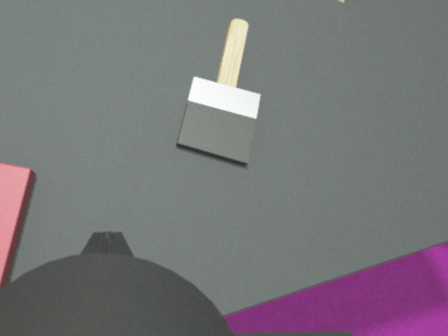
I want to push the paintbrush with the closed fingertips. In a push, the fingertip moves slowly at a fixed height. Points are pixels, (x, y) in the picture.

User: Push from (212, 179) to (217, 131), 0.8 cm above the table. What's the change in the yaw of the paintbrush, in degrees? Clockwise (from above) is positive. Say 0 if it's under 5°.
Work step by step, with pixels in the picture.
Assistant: In the picture, it goes mostly up.
The center of mass is at (222, 98).
The push's line passes through the center of mass.
Pushing up, through the center of mass, slides it with almost no turn.
Answer: 0
